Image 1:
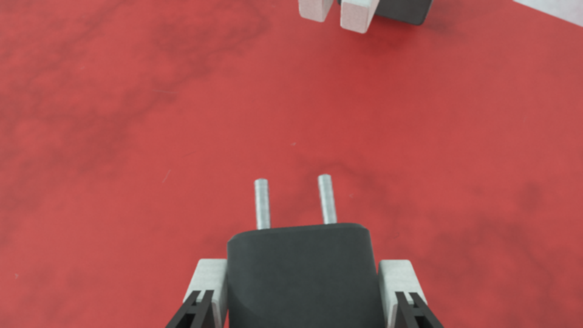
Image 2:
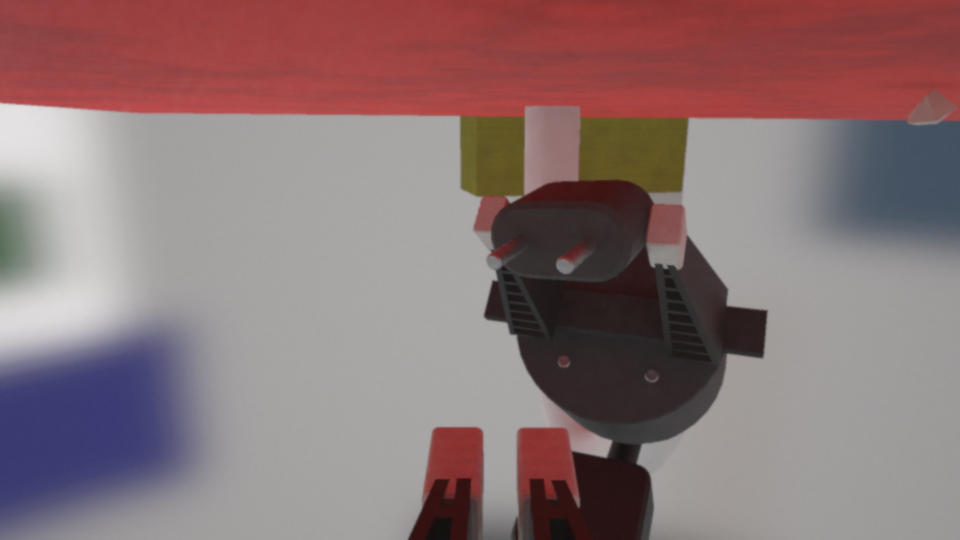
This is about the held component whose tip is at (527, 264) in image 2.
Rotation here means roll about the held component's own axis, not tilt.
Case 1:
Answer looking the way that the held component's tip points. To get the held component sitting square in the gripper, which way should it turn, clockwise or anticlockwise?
Anticlockwise
